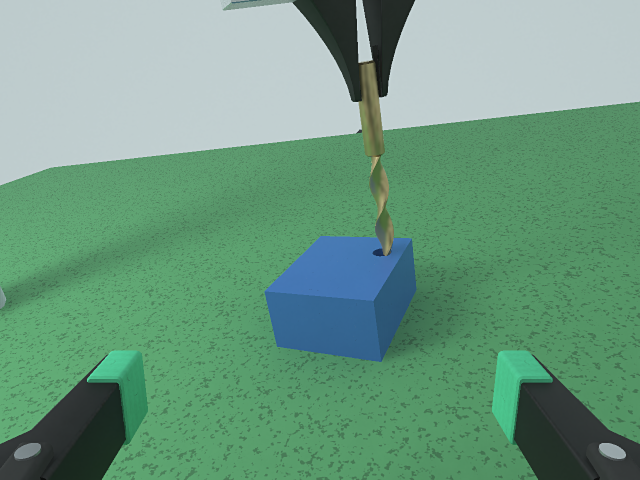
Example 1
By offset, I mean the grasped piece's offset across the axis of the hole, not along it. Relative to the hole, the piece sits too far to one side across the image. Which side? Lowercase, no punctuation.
right
